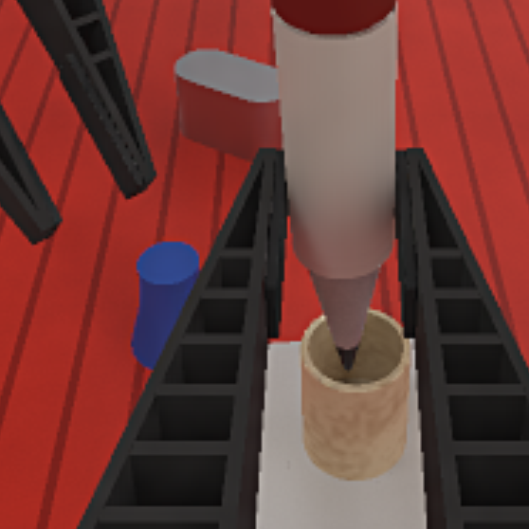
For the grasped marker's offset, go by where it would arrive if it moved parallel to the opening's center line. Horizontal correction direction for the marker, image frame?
right

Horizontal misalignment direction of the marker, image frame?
left

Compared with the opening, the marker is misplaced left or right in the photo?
Left

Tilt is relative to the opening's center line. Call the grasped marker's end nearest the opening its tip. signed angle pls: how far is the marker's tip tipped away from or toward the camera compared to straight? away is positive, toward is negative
+7°

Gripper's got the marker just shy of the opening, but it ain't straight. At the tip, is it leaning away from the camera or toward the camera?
Away

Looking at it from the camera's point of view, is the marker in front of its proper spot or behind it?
front

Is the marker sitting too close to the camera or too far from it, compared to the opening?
Too close
